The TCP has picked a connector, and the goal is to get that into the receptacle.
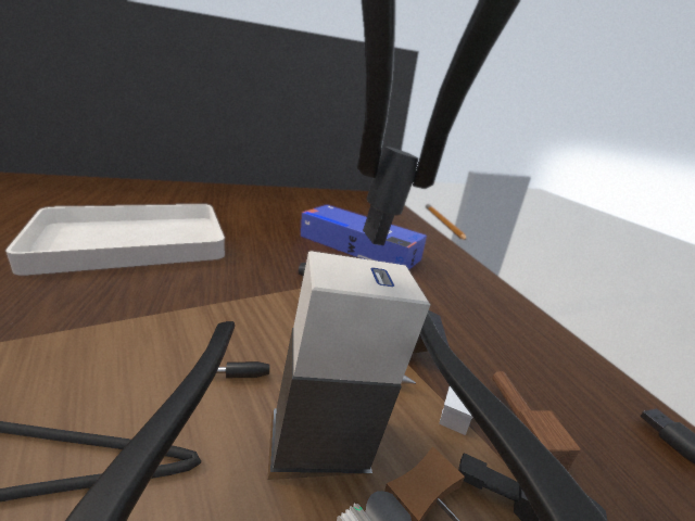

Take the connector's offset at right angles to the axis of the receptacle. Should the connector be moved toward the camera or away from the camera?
away from the camera
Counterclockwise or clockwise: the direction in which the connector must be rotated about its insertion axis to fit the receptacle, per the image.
clockwise
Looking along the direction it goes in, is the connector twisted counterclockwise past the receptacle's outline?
Yes.
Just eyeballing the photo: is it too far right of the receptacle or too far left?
It's too far left.
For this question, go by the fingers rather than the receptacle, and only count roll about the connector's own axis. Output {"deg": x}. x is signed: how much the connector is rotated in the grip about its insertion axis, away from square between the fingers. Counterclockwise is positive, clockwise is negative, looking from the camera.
{"deg": 28}
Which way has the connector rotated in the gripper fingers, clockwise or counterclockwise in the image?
Counterclockwise
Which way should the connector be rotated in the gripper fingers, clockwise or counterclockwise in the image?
Clockwise
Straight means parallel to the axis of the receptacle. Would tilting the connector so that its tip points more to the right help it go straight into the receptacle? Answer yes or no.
yes
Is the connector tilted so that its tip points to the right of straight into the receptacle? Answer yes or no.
no
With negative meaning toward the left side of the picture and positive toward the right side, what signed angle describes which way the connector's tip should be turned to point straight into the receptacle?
+3°
